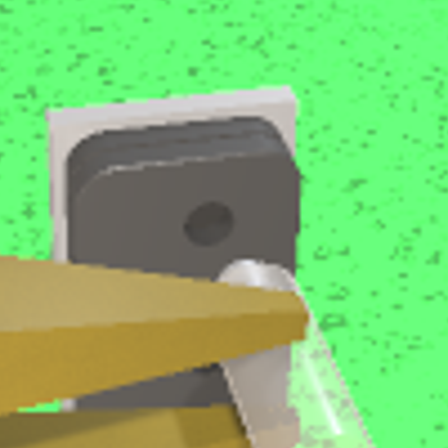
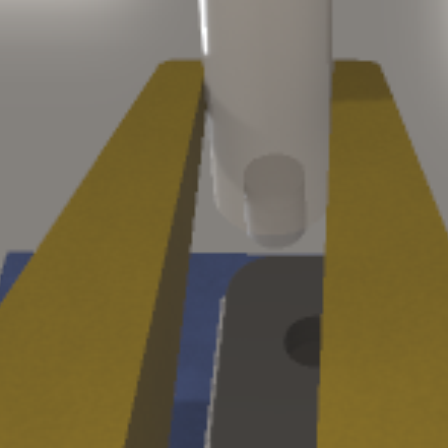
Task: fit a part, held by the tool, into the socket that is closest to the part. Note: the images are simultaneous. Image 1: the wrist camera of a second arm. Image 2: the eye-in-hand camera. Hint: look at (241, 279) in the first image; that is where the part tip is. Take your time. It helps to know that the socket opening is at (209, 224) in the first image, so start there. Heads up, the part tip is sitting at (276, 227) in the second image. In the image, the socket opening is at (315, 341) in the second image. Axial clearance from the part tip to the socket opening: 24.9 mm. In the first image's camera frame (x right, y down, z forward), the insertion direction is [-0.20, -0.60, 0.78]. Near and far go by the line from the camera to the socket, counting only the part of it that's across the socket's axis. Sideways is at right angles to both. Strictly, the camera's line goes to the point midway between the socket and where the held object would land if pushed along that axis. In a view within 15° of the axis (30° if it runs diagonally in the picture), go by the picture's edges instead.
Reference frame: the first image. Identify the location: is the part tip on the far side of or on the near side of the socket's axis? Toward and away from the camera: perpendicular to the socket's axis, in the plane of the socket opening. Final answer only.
near side
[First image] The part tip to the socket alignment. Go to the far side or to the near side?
far side
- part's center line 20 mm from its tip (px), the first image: (271, 350)
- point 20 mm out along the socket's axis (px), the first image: (235, 286)
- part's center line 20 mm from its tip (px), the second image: (271, 122)
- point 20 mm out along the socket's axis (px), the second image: (312, 249)
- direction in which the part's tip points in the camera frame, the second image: [0.01, 0.84, 0.55]
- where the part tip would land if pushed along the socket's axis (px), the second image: (282, 342)
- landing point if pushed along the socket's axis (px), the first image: (208, 201)
